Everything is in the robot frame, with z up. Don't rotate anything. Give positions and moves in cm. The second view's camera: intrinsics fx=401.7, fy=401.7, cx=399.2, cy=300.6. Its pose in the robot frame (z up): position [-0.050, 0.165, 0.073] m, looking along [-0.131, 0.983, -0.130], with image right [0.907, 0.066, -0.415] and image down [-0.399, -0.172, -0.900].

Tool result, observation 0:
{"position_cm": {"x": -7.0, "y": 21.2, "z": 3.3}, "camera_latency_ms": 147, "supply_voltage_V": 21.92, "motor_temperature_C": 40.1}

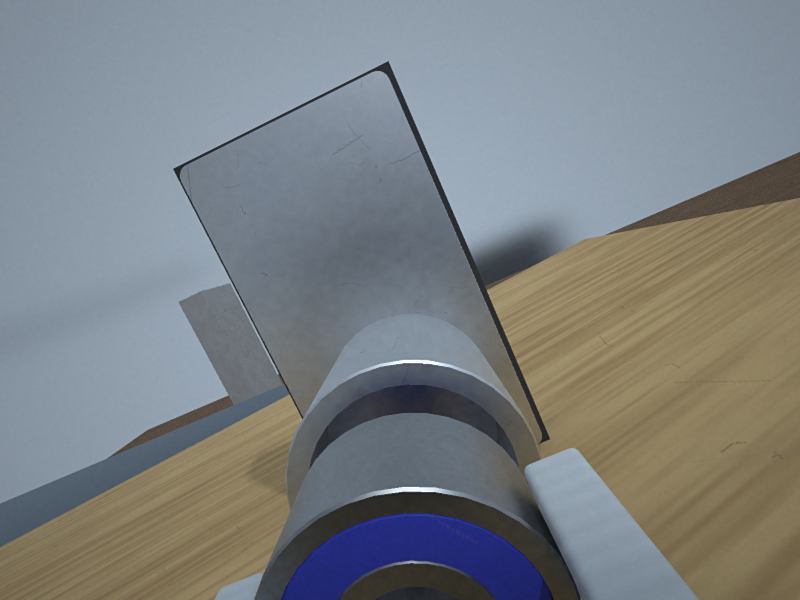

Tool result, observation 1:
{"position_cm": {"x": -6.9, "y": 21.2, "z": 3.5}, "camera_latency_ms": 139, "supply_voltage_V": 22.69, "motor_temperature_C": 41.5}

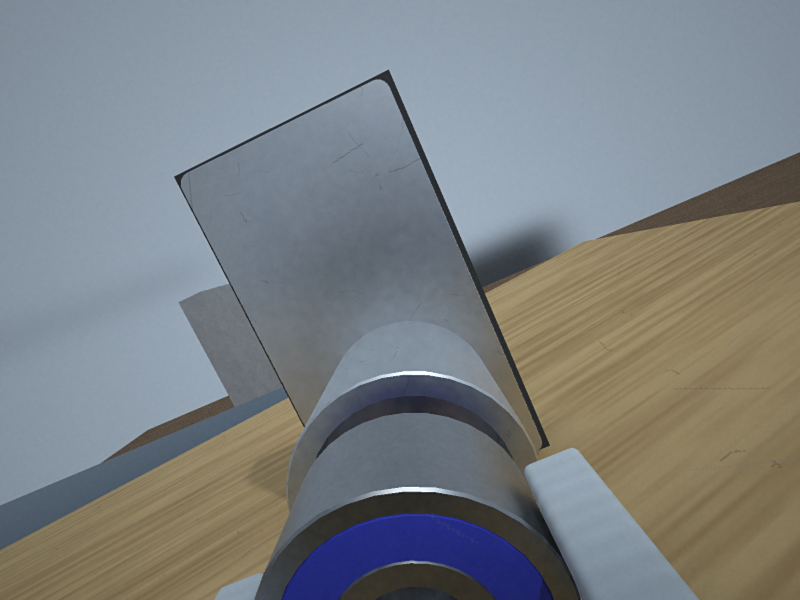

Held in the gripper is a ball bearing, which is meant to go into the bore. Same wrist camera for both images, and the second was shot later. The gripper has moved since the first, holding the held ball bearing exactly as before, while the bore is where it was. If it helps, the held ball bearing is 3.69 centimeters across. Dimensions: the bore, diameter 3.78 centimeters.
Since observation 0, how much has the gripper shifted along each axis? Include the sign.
{"x": 0.1, "y": 0.0, "z": 0.2}
